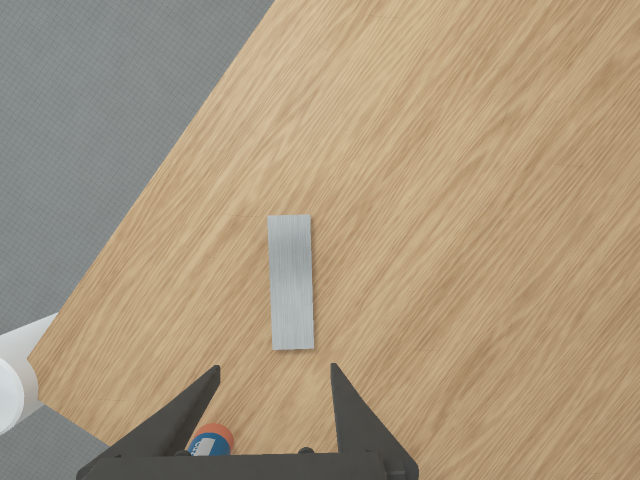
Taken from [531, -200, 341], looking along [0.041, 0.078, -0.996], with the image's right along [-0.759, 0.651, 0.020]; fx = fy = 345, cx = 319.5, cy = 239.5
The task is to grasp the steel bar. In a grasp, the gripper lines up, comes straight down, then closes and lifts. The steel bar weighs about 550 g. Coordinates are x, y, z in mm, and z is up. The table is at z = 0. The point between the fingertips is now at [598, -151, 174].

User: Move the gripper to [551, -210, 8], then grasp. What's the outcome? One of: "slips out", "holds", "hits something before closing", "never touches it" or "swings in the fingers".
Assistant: swings in the fingers

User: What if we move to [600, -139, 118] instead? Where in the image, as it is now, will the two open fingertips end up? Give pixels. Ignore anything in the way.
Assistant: [252, 347] and [334, 346]

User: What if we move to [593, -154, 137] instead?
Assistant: [240, 335] and [331, 333]

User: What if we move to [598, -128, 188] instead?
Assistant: [244, 423] and [363, 420]

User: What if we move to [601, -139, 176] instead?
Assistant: [230, 397] and [341, 395]
